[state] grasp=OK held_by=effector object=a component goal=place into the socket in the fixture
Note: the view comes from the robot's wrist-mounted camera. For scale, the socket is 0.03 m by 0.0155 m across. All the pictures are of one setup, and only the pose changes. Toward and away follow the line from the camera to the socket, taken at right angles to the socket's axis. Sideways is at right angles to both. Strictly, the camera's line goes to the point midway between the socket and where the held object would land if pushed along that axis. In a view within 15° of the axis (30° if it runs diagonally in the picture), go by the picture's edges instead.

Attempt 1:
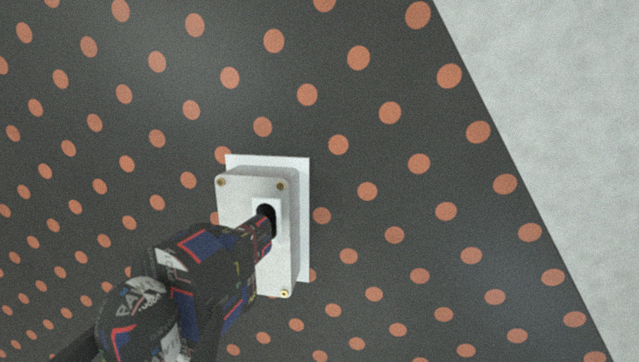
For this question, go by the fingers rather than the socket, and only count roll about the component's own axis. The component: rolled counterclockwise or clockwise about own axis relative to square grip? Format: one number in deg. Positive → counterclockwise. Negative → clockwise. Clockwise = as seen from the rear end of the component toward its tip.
0
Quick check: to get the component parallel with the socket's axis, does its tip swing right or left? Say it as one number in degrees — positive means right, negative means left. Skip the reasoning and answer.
-9
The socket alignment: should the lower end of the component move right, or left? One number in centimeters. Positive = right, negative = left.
-0.3
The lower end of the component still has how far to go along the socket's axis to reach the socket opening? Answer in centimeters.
1.3 cm

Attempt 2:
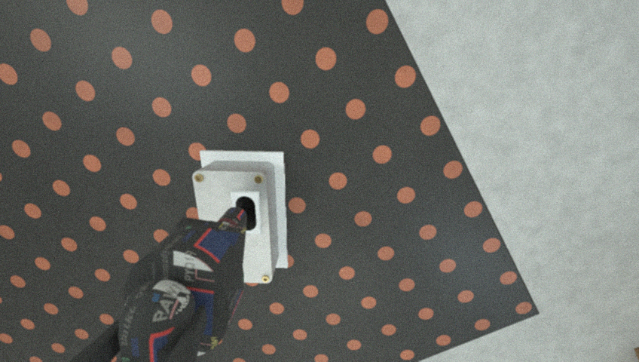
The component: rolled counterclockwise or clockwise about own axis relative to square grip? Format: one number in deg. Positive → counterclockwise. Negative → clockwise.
-10
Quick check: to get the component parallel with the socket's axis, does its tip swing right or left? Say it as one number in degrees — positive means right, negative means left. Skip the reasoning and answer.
0
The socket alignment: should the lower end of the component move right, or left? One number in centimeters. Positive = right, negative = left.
0.1
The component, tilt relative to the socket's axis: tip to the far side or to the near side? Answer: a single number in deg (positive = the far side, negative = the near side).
0
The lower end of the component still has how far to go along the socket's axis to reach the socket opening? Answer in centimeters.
2.1 cm

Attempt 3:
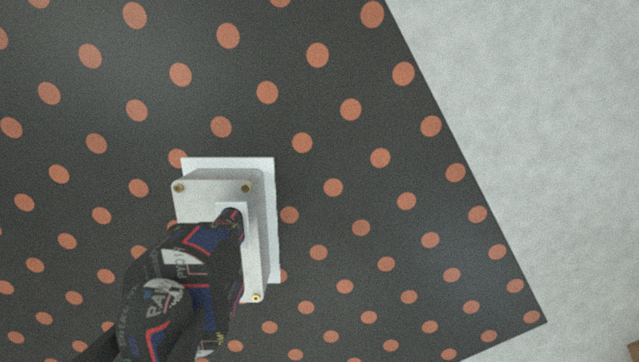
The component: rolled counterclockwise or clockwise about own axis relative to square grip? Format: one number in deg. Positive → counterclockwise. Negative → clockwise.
0
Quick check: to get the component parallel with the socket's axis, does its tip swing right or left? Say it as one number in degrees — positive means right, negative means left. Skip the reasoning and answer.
0
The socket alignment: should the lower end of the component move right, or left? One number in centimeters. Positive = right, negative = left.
0.0
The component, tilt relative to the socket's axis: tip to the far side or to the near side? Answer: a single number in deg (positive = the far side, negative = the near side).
0
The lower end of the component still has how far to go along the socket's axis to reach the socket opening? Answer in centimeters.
0.0 cm

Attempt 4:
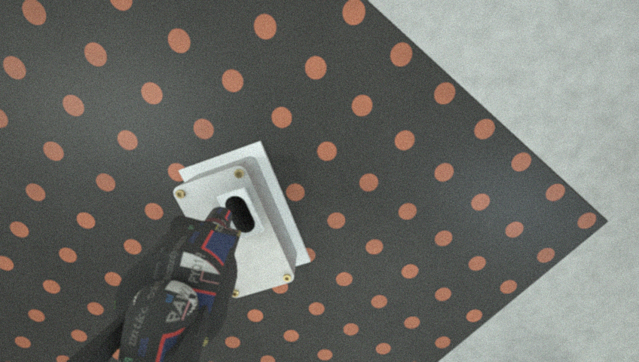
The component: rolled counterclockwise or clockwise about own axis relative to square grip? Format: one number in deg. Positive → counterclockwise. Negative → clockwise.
-20
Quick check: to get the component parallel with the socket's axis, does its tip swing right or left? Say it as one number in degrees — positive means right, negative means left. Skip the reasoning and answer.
6
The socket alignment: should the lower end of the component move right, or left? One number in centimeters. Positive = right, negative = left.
0.8
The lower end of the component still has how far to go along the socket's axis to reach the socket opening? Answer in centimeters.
0.7 cm

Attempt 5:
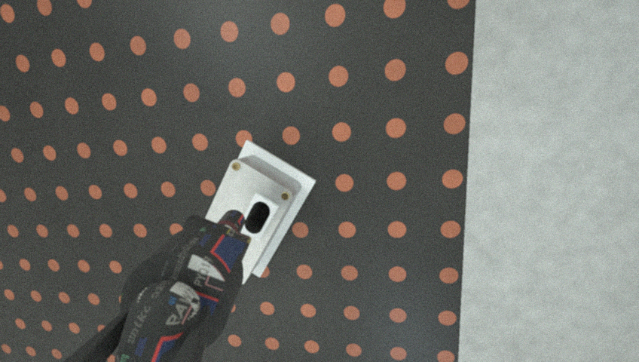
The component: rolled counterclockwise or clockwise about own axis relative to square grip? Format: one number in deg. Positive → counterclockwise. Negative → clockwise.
-25
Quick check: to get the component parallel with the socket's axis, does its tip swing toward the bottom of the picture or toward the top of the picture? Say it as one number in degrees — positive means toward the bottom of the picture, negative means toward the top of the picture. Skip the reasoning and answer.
10
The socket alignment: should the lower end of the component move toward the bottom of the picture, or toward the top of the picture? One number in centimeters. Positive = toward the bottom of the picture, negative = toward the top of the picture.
0.7
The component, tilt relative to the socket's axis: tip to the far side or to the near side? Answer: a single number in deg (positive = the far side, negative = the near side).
4
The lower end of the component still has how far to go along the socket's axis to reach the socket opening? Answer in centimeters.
2.8 cm

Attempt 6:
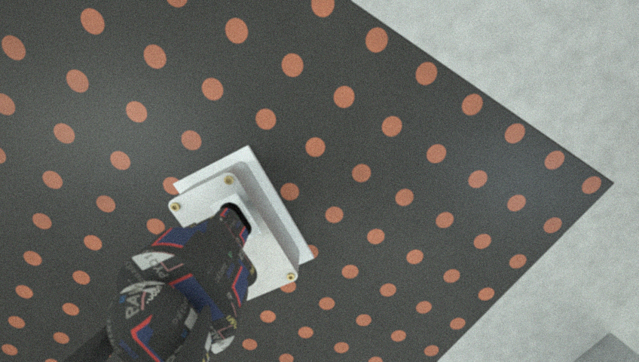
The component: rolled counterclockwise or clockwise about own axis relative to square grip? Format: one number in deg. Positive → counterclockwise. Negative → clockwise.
26
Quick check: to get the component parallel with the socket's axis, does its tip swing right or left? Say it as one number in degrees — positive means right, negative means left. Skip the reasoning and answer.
0
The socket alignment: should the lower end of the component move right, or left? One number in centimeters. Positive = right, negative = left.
0.0
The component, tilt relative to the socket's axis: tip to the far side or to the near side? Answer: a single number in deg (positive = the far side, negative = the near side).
0
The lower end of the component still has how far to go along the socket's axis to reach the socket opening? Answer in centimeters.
0.8 cm

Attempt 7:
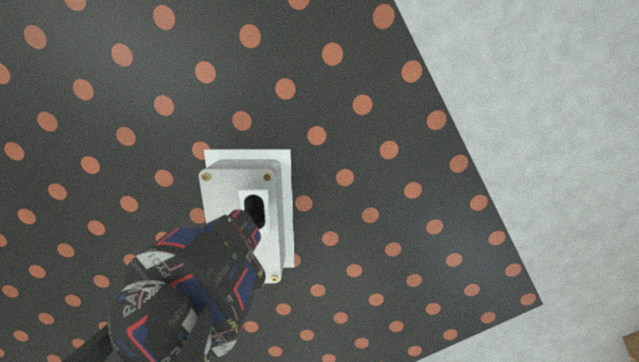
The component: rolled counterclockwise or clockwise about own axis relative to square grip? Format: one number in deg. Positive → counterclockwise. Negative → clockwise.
29
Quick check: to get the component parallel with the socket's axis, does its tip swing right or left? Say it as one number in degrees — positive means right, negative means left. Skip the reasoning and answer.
-5
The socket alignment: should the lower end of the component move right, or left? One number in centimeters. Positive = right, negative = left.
0.1
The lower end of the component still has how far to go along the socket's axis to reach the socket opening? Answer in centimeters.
1.8 cm

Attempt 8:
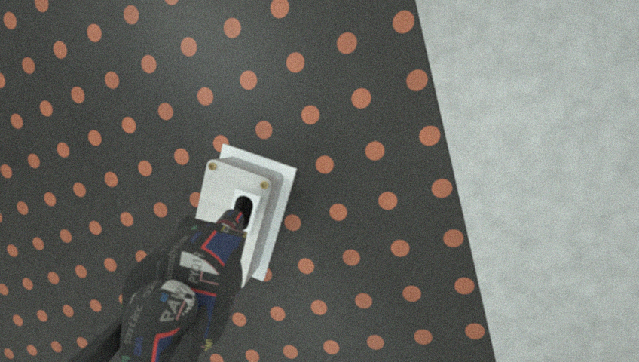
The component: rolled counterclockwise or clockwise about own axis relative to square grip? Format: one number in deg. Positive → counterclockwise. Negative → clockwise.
-17
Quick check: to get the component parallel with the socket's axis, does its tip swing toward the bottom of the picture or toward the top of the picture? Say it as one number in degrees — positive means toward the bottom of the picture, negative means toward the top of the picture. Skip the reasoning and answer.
12
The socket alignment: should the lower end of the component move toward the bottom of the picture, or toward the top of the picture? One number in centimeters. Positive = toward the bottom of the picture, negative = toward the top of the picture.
-0.4
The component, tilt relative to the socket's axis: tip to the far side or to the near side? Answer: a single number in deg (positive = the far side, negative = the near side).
4
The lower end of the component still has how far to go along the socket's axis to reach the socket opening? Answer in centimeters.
2.6 cm
